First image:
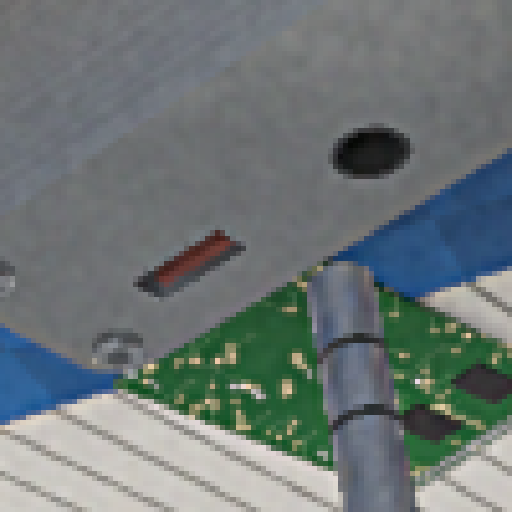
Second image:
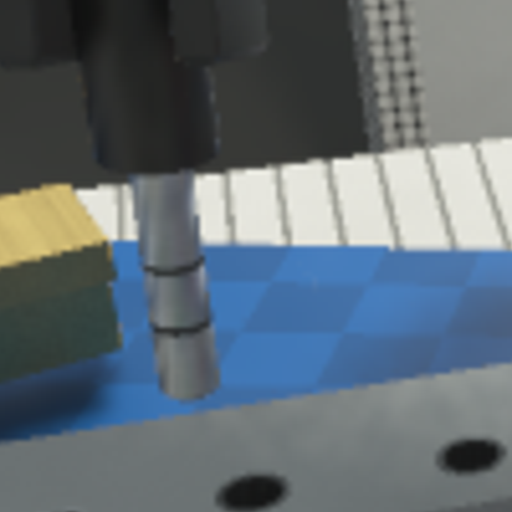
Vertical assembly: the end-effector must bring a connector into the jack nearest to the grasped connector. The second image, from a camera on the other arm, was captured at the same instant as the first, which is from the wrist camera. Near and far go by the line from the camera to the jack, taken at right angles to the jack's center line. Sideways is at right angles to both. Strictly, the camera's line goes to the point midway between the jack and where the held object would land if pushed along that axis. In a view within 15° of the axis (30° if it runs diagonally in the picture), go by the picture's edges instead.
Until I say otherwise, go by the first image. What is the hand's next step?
Tilt the connector's rear end 3° left, pivoting on its tip. Shift the connector 4.7 mm right and 0.9 mm to the near side. Then guide it straight in.
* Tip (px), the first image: [338, 276]
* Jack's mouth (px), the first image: [370, 153]
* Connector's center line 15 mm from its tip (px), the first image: [362, 411]
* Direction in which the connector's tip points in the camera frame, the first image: [-0.20, -0.64, 0.75]
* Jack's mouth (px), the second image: [253, 493]
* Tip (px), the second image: [190, 391]
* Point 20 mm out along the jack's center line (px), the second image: [224, 345]
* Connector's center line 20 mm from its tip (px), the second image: [168, 233]
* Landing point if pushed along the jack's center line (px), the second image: [211, 491]
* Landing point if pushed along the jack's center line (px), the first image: [325, 165]
